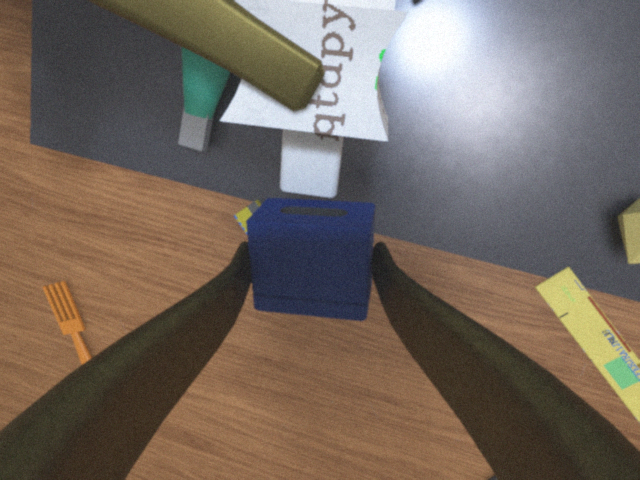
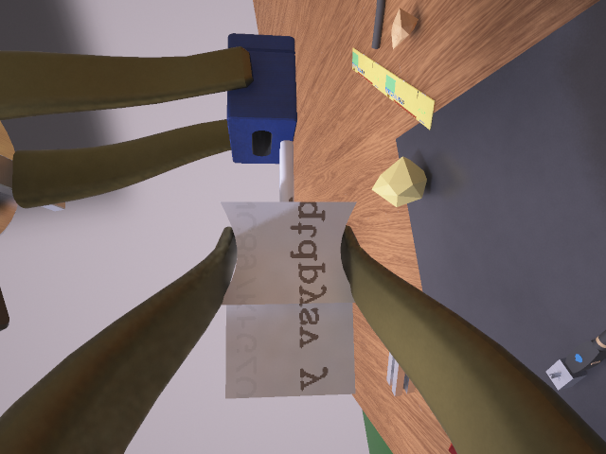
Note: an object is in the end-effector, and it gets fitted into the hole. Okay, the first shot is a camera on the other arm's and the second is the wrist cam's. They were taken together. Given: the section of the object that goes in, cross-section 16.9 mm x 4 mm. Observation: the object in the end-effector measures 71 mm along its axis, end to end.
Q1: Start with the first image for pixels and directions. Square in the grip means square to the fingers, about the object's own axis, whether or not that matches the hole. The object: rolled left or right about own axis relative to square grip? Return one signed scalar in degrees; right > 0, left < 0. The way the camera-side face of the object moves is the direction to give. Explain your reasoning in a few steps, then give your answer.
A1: Across its tip, its midline runs from (281, 188) to (334, 195)
Square in the fingers, that would run from (281, 189) to (334, 195)
So it's rolled about 2° left
=> -2
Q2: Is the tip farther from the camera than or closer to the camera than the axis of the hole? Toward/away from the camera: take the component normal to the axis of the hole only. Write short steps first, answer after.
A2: The first image: tip at (308, 192), hole at (313, 211)
The second image: tip at (286, 149), hole at (261, 144)
Let g be the gap along the axis, d the offset away from the first image's camera, and s the offset to the right in the first image
s ≈ -1.4 mm
In the first image it looks 5.6 mm out along the axis: 0.94 g + 0.35 d = 5.6
In the second image it looks 7.7 mm across the axis (right is positive): 0.98 d + 0.2 s = 7.7
Solving: g = 2.9 mm, d = 8.1 mm
=> Farther
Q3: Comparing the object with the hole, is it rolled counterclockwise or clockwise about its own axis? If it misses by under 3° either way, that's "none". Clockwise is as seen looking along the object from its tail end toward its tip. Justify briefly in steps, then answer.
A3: Across its tip, its midline runs from (281, 188) to (334, 195)
Matched to the hole, that would run from (282, 188) to (334, 196)
So it's rolled about 2° counterclockwise
=> none
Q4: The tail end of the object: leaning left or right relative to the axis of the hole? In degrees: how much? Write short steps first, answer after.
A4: Tip at (308, 192)
30 mm back along its center line: (317, 84)
If it were straight, that would be at (305, 83)
The difference has a component of 11.6 px right
At about 3.79 px/mm, that's 11.6 / 3.79 = 3.1 mm
Its tail end leans asin(3.1 / 30) = 6° that way, so its tip points left
=> 6° right
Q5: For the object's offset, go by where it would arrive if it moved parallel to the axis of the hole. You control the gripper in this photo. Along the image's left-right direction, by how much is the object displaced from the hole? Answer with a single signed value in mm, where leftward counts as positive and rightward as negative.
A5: +1.4 mm
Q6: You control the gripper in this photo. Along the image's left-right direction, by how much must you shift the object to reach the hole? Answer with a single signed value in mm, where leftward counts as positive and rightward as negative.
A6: -1.4 mm
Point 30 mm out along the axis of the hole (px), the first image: (311, 98)
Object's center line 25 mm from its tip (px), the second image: (286, 226)
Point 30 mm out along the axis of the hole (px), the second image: (262, 234)
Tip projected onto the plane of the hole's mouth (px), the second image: (285, 140)
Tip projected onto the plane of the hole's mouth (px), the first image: (308, 201)
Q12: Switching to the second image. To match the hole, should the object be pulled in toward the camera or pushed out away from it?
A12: Pushed out
